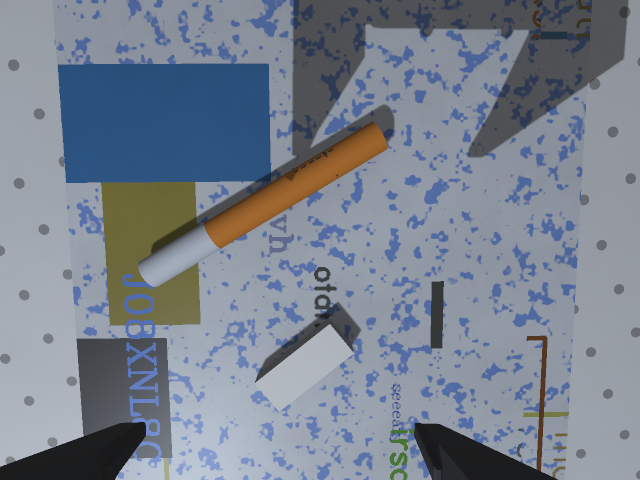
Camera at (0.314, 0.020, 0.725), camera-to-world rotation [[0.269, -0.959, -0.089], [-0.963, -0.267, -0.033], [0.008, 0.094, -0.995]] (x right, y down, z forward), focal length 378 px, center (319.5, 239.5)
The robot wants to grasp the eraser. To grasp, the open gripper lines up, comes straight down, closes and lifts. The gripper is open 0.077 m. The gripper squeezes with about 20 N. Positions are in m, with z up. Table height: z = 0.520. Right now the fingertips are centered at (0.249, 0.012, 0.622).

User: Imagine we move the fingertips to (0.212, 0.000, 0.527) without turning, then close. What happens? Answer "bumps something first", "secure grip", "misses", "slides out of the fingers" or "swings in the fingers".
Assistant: slides out of the fingers

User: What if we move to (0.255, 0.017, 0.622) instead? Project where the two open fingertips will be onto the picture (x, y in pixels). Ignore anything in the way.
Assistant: (136, 404) and (405, 405)
